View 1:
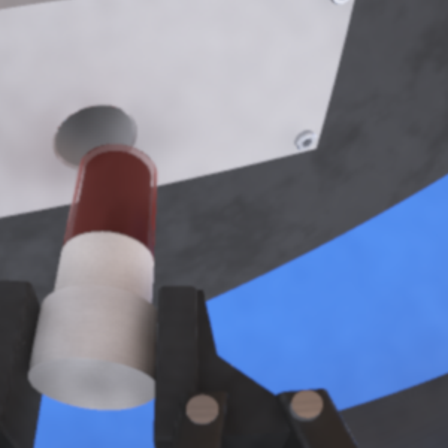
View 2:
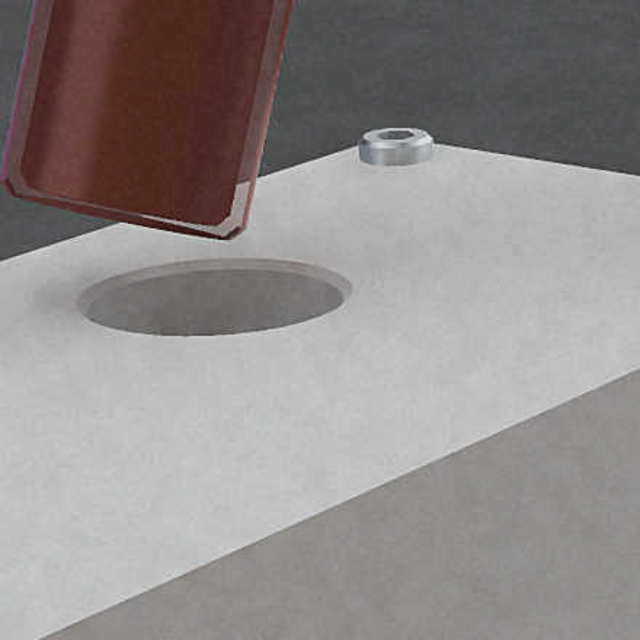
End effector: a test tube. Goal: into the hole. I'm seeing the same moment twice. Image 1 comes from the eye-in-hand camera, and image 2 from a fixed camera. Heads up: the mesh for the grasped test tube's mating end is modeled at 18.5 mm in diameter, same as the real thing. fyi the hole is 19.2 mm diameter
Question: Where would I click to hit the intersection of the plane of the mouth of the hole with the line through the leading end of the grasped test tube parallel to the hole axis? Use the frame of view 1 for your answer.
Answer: [112, 153]

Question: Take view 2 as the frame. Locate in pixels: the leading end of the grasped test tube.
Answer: [120, 217]

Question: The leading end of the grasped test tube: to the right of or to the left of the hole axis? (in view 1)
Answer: Right

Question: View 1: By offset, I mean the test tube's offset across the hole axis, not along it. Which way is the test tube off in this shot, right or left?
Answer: It's off to the right.

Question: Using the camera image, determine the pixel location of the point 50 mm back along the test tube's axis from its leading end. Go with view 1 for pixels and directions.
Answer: [95, 364]

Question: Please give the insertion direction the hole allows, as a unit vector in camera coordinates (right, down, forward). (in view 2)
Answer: [0.01, 0.95, 0.32]

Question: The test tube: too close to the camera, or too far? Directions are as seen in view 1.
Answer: Too far

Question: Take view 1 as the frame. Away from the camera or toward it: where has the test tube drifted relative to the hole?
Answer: Away from it

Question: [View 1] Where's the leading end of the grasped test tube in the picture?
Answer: [118, 170]

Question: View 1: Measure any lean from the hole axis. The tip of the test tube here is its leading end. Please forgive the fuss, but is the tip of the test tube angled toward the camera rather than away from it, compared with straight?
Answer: No

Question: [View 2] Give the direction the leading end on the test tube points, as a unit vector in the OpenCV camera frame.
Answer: [-0.21, 0.98, 0.06]

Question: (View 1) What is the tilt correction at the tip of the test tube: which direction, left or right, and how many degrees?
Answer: Left, 19°

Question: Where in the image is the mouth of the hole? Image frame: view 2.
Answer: [215, 295]

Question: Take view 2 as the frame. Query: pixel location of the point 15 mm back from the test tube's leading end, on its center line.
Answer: [160, 18]

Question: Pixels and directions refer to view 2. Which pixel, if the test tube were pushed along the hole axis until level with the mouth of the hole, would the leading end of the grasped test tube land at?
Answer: [126, 297]

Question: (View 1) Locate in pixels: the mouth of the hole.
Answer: [95, 139]

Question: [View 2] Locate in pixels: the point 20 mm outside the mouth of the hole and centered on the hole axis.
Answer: [197, 33]
